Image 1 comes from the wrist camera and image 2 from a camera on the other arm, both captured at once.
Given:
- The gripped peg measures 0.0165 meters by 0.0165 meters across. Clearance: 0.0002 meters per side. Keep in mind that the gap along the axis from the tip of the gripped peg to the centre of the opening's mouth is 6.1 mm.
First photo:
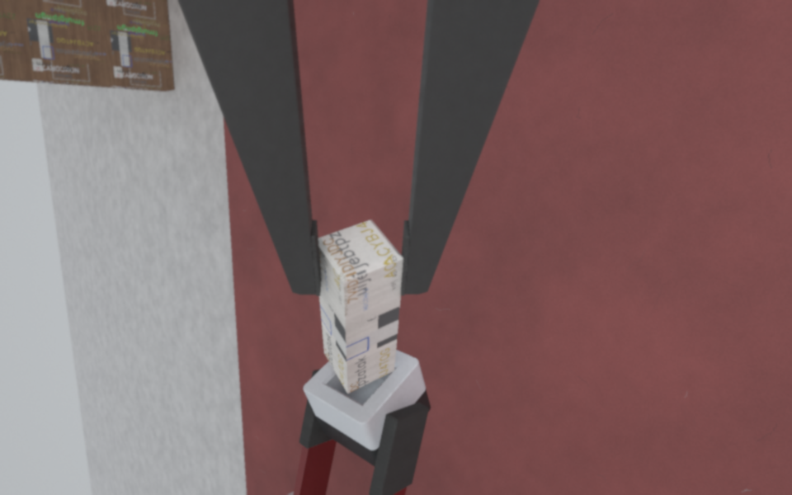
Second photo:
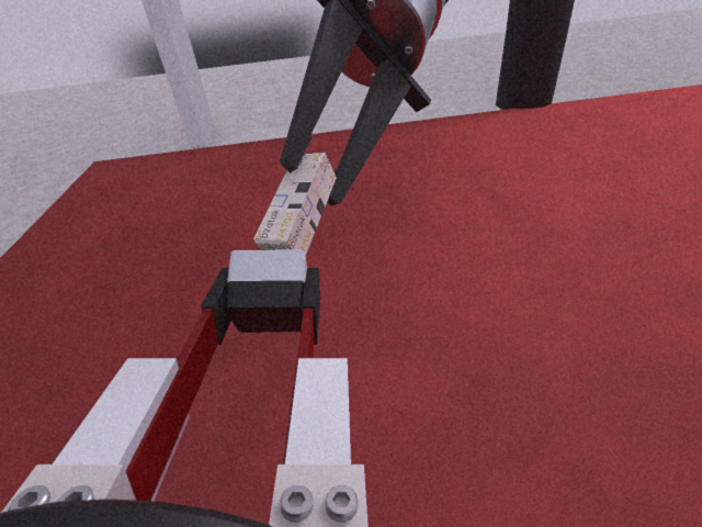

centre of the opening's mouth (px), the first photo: [360, 374]
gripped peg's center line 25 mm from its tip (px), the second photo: [297, 208]
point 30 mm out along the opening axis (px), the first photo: [335, 306]
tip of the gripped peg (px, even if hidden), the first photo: [359, 363]
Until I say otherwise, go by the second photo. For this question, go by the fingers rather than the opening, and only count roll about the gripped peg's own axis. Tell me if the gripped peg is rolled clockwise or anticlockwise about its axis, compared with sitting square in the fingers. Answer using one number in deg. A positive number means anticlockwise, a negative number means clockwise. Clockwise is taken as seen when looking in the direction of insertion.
28.1
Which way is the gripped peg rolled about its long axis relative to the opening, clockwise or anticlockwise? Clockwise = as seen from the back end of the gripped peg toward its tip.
clockwise
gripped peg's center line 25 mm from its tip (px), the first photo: [358, 316]
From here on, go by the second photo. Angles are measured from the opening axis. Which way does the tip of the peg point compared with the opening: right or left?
Left
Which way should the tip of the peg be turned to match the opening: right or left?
Right
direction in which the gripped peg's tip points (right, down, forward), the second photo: [-0.29, 0.83, -0.47]
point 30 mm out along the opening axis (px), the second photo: [276, 208]
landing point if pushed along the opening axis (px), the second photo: [276, 266]
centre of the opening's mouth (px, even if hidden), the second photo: [272, 266]
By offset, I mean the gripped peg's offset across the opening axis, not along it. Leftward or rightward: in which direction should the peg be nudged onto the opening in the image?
Leftward
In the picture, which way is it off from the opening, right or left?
right
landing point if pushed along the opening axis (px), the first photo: [363, 376]
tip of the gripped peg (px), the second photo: [277, 253]
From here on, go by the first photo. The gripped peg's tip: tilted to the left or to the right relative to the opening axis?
left
